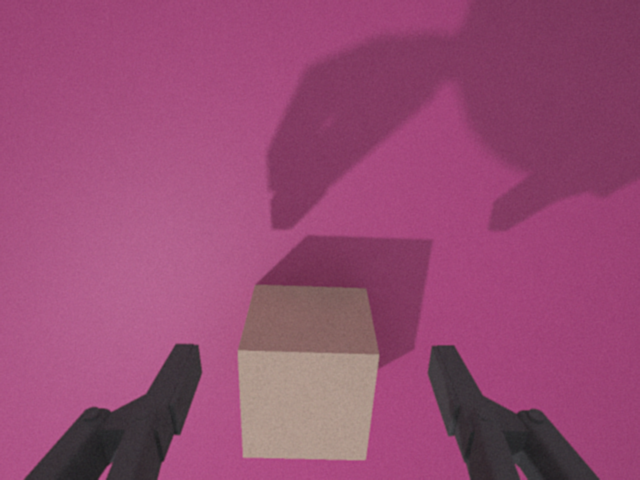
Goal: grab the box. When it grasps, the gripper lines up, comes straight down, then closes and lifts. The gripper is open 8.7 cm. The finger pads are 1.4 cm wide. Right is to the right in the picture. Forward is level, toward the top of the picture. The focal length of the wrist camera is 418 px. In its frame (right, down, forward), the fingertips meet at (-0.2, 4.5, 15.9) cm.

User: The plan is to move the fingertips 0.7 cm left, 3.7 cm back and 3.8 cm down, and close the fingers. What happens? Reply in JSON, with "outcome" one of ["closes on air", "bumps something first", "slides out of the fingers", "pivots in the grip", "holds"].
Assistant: {"outcome": "holds"}
